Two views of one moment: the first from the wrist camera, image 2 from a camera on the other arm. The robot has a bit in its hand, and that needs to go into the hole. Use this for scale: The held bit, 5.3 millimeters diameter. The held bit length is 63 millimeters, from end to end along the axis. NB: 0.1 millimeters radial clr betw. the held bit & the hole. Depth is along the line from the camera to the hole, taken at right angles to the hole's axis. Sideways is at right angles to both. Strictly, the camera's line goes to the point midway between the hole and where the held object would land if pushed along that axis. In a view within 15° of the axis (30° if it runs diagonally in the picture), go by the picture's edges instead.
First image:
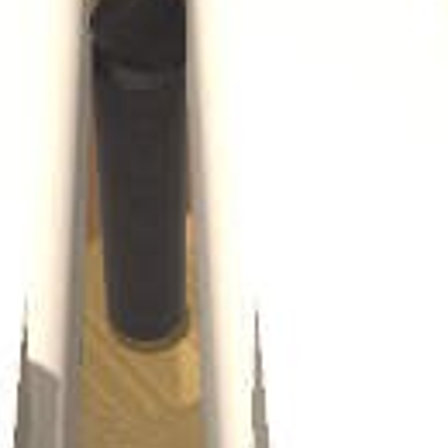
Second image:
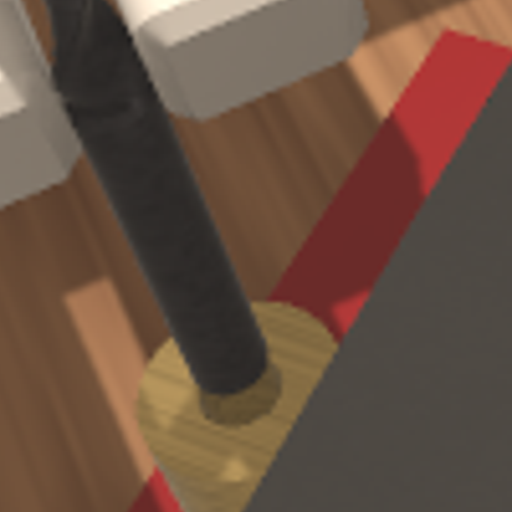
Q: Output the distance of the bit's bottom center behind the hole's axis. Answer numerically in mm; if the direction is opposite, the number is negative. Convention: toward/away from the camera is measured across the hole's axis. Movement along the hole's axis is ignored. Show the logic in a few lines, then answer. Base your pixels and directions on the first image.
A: The first image: bottom at [145, 309], hole at [148, 315]
The second image: bottom at [232, 366], hole at [239, 388]
Let g be the gap along the axis, d the offset away from the first image's camera, and s the offset to the right in the first image
s ≈ -0.2 mm
In the first image it looks 0.4 mm out along the axis: 0.5 g + 0.87 d = 0.4
In the second image it looks 1.6 mm out along the axis: 0.59 g - 0.81 d + 0.03 s = 1.6
Solving: g = 1.9 mm, d = -0.6 mm
Final answer: -0.6
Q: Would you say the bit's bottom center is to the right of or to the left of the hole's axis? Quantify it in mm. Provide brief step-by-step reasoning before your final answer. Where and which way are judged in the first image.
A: Bottom at [145, 309], hole at [148, 315]
Gap along the axis ≈ 1.9 mm
Pushed straight in, it lands at [145, 323]
Its miss has a component of 2.4 px to the left
Scale that way ≈ 14.88 px/mm
Offset = 2.4 / 14.88 = 0.2 mm
Final answer: Left, 0.2 mm
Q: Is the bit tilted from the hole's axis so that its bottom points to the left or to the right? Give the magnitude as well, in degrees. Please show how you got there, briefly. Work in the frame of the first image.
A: Bottom at [145, 309]
30 mm back along its center line: [137, 26]
If it were straight, that would be at [143, 19]
The difference has a component of 5.8 px to the left
At about 18.85 px/mm, that's 5.8 / 18.85 = 0.3 mm
Its top leans asin(0.3 / 30) = 1° that way, so its bottom points to the right
Final answer: Right, 1°
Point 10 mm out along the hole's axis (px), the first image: [147, 234]
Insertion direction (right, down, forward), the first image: [0.03, 0.66, 0.75]
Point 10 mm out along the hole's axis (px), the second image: [199, 304]
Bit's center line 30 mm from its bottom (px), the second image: [99, 72]
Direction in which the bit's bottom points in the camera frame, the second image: [0.12, 0.65, 0.75]
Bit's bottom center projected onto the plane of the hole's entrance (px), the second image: [239, 381]
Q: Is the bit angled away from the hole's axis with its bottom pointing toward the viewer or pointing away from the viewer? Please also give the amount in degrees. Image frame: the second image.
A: Toward, 1°
